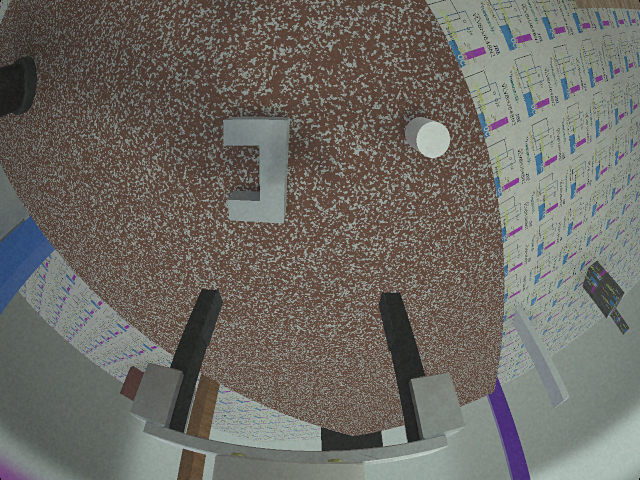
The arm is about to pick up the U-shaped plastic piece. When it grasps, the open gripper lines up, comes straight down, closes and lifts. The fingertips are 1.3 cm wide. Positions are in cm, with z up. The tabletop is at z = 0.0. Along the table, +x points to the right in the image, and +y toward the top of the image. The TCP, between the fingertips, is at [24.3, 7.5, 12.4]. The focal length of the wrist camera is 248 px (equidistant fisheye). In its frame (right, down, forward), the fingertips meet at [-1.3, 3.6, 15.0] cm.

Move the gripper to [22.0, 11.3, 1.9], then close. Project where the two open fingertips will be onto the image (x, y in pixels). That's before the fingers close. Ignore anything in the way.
[224, 180] and [334, 179]

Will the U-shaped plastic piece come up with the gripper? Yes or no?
Yes

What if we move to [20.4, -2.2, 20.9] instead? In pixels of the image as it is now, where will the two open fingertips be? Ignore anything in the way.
[192, 444] and [320, 460]

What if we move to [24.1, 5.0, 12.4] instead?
[227, 318] and [371, 321]

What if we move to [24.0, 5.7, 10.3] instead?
[231, 290] and [367, 292]

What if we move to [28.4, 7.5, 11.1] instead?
[283, 282] and [430, 280]
